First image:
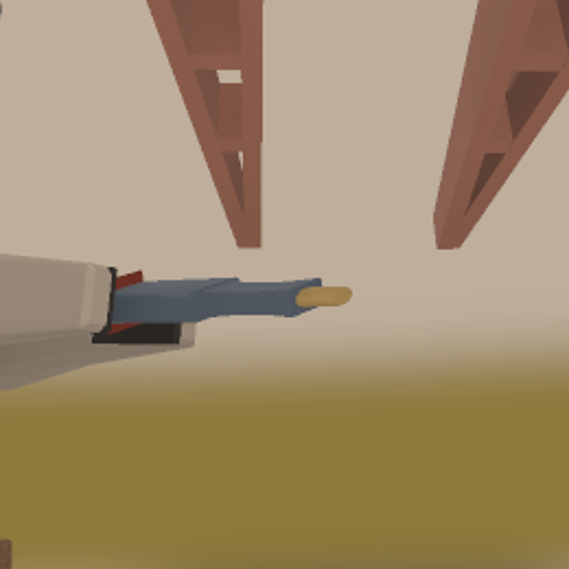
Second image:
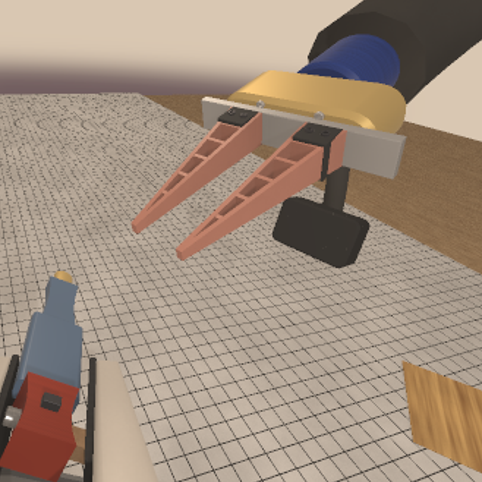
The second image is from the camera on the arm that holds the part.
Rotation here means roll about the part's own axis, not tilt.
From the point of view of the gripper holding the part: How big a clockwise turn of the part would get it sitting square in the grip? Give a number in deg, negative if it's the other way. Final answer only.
-21
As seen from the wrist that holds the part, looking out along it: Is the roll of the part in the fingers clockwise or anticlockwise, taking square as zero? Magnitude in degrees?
21° clockwise
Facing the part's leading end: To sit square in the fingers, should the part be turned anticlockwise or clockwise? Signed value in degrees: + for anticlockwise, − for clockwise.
-21
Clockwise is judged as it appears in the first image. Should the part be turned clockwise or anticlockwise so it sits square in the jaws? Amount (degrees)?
21° clockwise
